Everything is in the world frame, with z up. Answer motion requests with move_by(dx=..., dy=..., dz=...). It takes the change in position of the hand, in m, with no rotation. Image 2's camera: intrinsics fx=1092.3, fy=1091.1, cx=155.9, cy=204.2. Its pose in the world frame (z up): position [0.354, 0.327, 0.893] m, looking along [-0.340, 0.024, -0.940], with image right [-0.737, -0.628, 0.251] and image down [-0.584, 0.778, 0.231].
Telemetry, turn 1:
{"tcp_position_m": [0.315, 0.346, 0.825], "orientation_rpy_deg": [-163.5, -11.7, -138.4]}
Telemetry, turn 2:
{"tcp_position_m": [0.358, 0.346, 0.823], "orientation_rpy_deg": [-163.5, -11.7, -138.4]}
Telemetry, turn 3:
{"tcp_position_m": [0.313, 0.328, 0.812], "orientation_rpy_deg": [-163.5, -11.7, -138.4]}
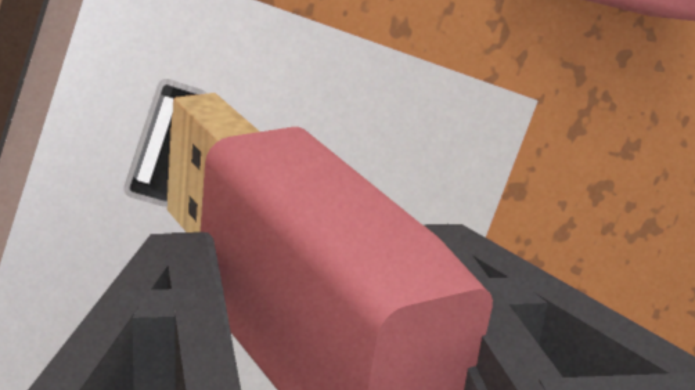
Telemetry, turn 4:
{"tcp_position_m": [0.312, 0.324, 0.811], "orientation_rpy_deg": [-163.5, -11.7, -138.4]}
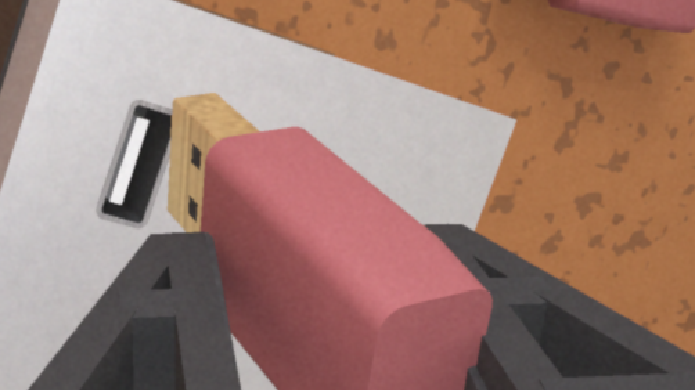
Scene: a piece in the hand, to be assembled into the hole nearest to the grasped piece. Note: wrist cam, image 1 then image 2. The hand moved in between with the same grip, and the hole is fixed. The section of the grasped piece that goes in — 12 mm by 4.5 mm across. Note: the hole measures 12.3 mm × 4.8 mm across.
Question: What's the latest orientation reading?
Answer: [-163.5, -11.7, -138.4]
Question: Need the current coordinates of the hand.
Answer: [0.312, 0.324, 0.811]
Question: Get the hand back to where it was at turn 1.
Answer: move_by(dx=0.003, dy=0.022, dz=0.014)
